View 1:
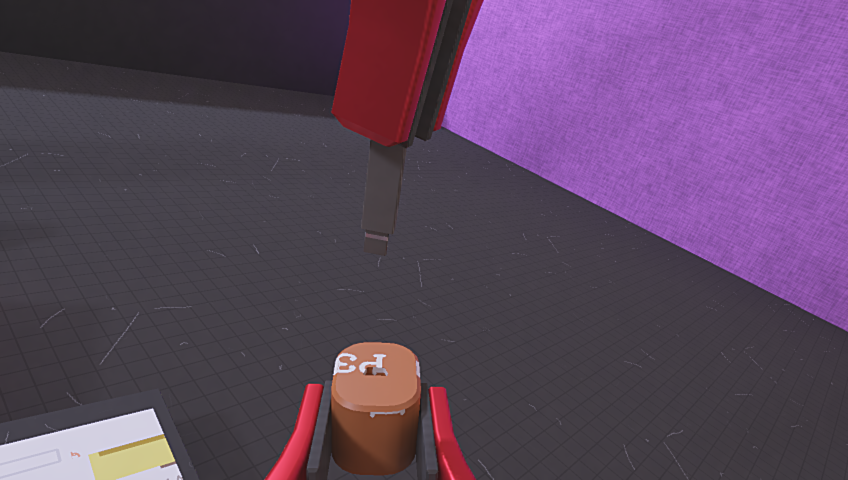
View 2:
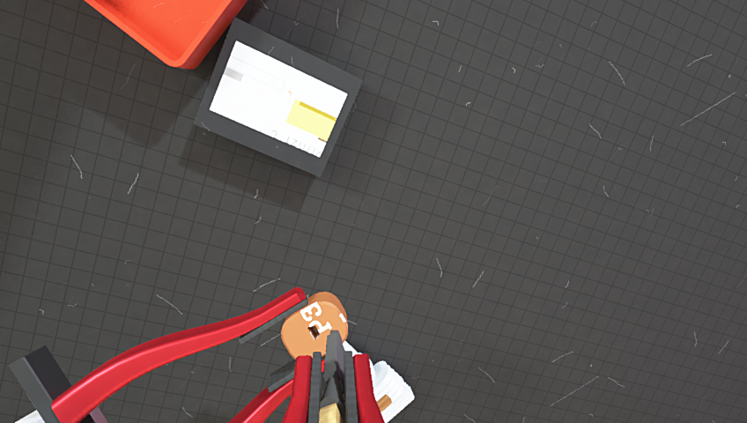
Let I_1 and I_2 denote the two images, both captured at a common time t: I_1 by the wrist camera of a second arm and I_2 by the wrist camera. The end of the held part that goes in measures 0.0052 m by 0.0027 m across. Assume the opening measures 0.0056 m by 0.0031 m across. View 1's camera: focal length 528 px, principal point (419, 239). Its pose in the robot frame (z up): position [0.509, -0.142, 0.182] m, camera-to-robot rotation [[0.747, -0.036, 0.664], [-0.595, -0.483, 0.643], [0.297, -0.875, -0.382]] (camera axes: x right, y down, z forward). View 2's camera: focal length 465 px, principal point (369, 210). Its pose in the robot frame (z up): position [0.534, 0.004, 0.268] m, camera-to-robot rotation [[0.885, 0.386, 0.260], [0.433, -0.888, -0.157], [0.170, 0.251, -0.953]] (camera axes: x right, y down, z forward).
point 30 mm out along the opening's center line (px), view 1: (380, 250)
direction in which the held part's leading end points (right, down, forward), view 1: [-0.15, 0.88, 0.45]
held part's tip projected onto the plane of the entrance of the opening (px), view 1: (371, 345)
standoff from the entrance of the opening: 25.2 mm
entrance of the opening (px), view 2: (314, 332)

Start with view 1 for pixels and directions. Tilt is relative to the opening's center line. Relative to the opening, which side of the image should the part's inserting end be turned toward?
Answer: Right

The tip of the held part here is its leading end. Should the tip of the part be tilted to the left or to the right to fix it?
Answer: The tip should be tilted to the right.
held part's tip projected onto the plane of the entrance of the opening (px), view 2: (335, 315)
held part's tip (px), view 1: (375, 251)
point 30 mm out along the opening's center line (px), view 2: (310, 360)

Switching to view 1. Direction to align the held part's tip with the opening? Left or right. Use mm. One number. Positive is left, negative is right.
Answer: -1.1
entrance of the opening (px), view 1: (375, 371)
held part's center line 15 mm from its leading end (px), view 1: (383, 189)
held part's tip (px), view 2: (336, 336)

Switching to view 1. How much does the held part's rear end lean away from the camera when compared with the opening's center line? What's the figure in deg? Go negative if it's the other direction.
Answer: -4.4

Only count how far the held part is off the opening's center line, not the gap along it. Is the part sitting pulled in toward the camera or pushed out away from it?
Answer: Pushed out away from the camera, 10.2 mm.

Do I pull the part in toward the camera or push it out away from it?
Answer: Pull it in toward the camera, 10.2 mm.

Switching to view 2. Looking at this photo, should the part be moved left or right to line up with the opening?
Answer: It should be moved left.

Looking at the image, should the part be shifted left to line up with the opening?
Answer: Yes

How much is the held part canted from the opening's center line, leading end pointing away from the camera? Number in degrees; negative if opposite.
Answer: -6.0

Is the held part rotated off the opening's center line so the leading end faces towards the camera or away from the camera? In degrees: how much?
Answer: towards, 6.0°
